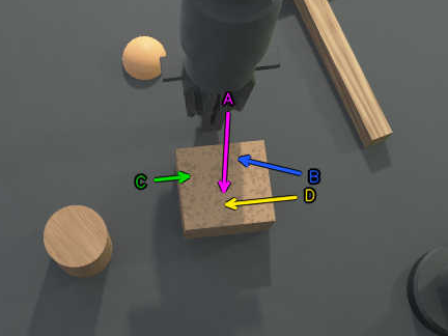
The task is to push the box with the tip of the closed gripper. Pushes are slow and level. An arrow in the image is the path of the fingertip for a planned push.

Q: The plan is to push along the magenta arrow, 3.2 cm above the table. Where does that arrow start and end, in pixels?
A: From (228, 113) to (223, 190)

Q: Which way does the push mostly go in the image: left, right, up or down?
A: down

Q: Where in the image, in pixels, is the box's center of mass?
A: (223, 190)

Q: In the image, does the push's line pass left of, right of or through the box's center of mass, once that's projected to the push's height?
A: Through it

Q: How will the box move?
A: It slides along with almost no turn.
